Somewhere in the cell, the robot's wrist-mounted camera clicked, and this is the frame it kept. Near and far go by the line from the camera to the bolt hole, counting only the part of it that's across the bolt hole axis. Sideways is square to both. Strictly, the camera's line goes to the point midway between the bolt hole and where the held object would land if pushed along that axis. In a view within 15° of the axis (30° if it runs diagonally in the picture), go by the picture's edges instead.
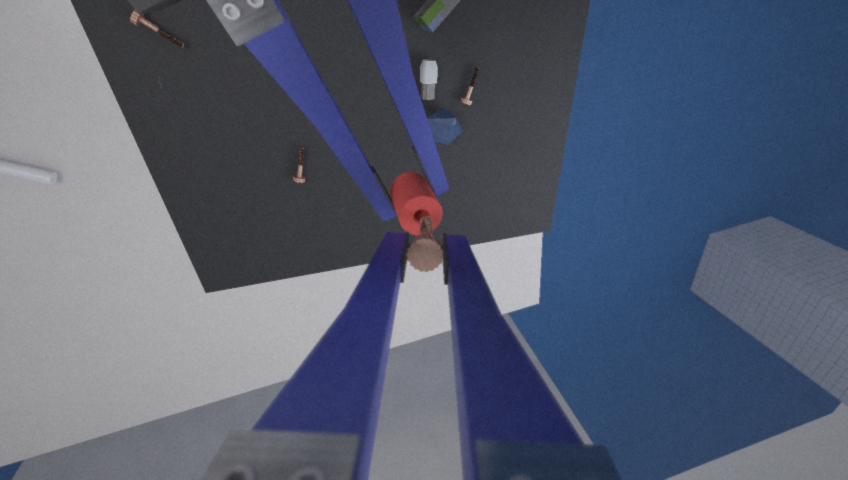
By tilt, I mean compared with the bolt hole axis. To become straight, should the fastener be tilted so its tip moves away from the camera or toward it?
It should be tilted so its tip moves toward the camera.
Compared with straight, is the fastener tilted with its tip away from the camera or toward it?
It's tilted with its tip away from the camera.
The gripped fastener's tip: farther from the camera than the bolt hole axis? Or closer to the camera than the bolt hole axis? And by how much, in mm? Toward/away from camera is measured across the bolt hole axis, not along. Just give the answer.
farther, 3.1 mm
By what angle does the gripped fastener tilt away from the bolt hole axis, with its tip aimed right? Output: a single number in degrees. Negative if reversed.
8.5
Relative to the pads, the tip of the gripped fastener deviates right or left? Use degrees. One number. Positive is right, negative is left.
0.0
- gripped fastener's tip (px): (426, 221)
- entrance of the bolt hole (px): (421, 216)
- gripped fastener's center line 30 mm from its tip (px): (425, 250)
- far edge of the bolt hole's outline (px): (423, 221)
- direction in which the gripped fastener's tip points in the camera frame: [0.02, -0.36, 0.93]
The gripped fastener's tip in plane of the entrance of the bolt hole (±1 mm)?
yes
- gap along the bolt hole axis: 0.9 mm
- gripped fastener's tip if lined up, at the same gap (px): (421, 217)
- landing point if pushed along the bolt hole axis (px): (426, 220)
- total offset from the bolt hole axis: 3.2 mm
